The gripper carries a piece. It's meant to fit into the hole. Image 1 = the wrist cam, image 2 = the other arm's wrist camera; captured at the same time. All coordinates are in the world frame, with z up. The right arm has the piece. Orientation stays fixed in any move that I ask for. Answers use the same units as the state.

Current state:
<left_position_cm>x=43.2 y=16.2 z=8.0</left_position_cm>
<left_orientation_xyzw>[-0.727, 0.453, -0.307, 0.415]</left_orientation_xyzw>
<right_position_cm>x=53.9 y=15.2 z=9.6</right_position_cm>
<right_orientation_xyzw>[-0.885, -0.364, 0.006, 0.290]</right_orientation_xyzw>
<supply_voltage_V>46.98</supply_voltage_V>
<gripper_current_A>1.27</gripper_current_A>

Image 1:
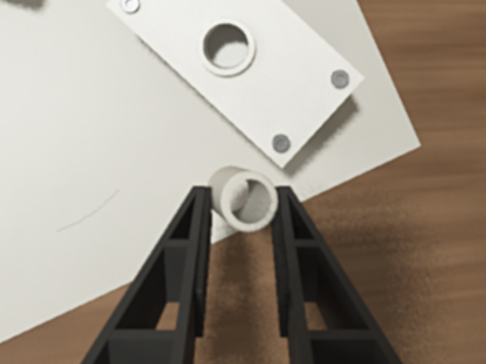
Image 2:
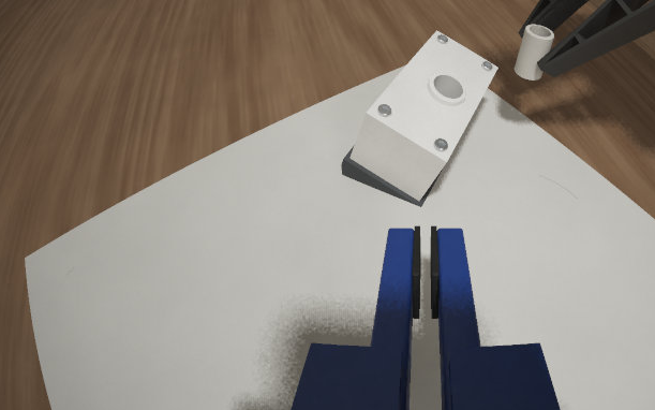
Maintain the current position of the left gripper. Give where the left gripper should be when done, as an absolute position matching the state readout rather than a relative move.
x=43.2 y=16.2 z=8.0
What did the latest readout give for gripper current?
1.27 A
